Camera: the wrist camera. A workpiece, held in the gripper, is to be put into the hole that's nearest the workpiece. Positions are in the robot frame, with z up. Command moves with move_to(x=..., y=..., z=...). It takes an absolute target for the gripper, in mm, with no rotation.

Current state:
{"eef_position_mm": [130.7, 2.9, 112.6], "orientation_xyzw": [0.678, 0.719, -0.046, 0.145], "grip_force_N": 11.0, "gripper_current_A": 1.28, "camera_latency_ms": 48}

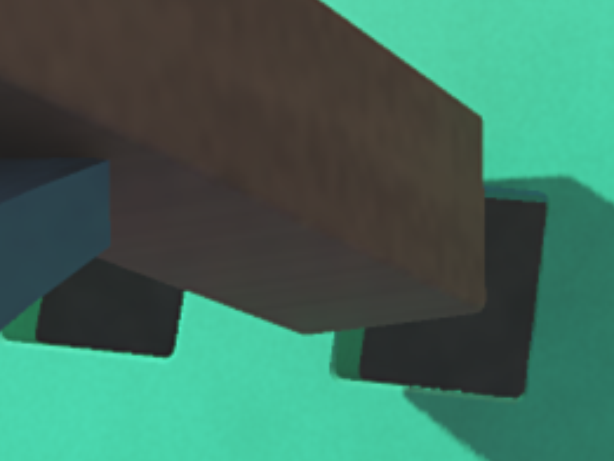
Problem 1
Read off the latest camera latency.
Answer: 48 ms
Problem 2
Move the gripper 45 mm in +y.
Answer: move_to(x=130.7, y=47.9, z=112.6)
